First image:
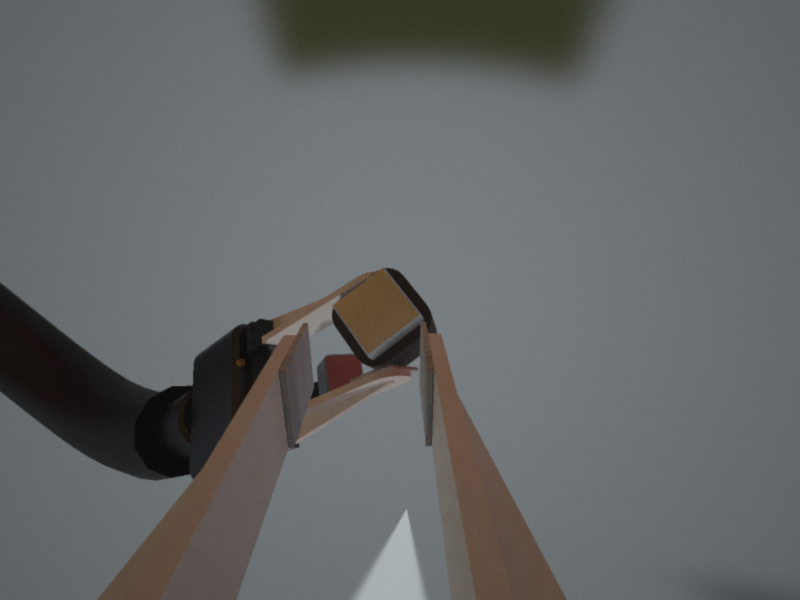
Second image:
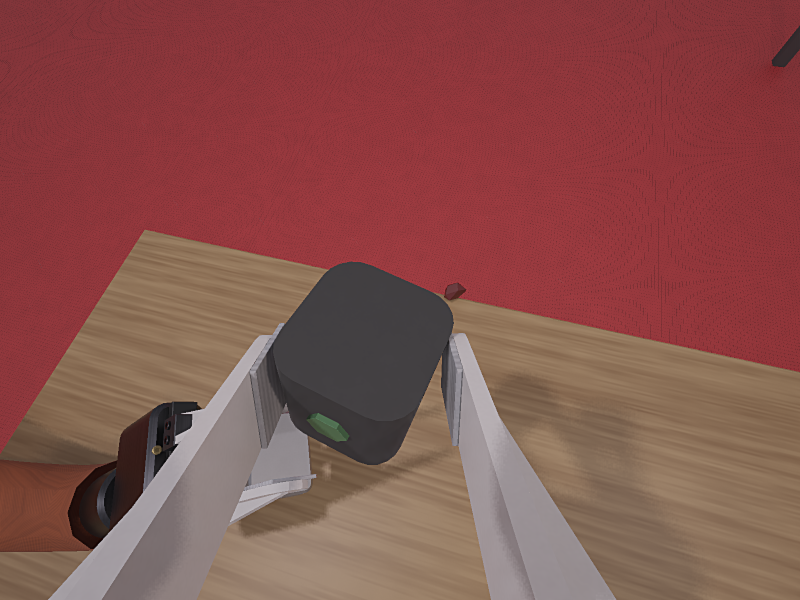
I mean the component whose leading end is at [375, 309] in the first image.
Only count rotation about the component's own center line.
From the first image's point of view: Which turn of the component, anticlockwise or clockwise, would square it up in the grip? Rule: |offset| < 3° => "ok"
Clockwise
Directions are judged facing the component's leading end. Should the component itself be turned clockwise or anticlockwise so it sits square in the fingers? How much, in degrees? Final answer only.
Clockwise, 25°
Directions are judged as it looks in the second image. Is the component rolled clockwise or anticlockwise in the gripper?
Clockwise
